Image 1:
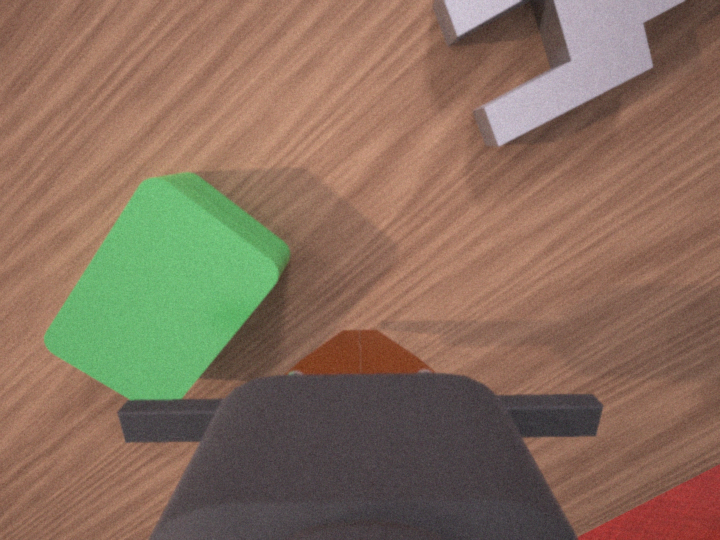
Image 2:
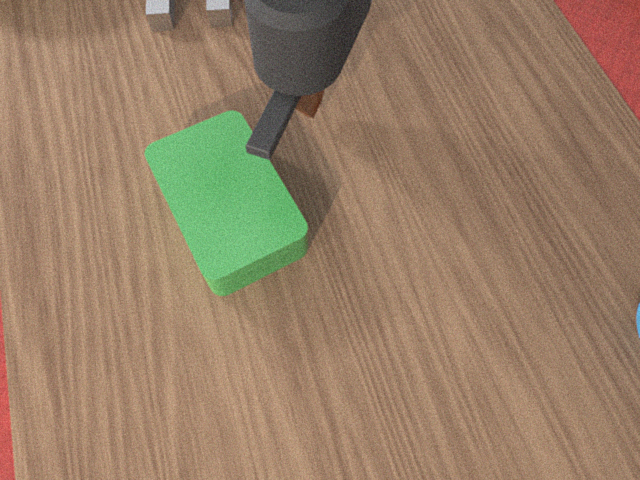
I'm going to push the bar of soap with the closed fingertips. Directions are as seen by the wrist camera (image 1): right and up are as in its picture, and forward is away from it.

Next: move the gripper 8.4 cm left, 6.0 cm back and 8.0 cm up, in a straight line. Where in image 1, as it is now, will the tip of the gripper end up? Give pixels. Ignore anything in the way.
(18, 49)

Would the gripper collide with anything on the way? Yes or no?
Yes

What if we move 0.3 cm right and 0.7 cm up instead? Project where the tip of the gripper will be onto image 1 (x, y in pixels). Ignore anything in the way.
(367, 315)

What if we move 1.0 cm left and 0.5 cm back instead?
(333, 335)
